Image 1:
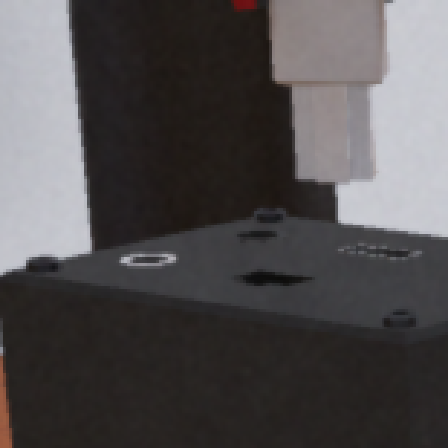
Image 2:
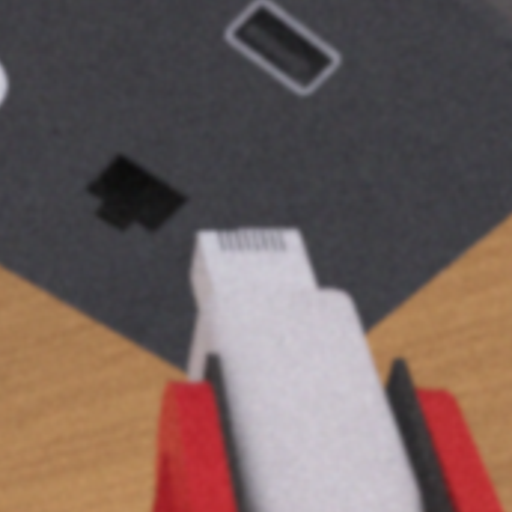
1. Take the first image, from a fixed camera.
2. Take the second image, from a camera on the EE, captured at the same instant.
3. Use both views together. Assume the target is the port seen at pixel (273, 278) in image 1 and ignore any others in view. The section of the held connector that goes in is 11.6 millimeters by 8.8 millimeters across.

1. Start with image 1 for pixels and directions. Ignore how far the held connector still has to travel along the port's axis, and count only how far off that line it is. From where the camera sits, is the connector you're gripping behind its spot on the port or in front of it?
Behind
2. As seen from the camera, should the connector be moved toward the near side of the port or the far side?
near
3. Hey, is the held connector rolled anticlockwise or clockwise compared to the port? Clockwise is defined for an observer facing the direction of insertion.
Anticlockwise
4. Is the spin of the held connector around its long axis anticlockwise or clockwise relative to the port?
Anticlockwise
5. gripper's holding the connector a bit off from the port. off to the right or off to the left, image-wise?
to the right
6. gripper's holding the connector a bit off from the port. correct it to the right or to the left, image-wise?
to the left
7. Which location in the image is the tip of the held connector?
(337, 177)
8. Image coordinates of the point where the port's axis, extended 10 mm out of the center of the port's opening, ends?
(269, 214)
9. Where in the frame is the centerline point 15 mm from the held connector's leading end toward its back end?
(332, 79)
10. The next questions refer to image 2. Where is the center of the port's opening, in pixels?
(137, 194)
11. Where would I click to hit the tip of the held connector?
(243, 252)
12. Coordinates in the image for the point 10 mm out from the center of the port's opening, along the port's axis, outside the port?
(147, 243)
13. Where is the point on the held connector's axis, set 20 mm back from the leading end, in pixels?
(276, 367)
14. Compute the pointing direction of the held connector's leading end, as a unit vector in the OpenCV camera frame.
[-0.06, -0.72, 0.69]
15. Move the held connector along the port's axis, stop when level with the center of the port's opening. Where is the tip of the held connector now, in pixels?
(222, 176)
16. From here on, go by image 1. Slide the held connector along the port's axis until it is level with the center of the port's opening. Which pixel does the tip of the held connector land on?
(343, 274)
